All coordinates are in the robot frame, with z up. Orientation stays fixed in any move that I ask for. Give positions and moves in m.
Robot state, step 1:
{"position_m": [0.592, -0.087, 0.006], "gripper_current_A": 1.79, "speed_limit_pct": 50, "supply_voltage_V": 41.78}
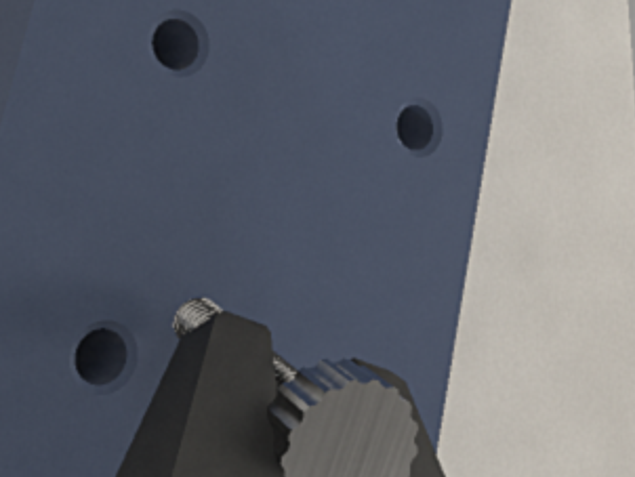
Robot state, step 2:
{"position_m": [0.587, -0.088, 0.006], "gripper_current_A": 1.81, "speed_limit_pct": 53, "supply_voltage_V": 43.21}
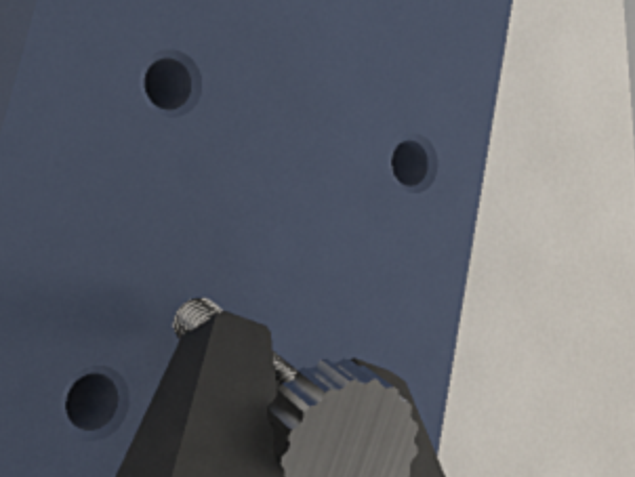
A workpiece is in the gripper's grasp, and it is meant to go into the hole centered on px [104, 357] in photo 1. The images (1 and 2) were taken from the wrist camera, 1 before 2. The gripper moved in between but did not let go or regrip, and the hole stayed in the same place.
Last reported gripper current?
1.81 A
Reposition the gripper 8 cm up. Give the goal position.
[0.587, -0.088, 0.086]
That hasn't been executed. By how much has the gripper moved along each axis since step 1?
[-0.005, -0.001, 0.000]
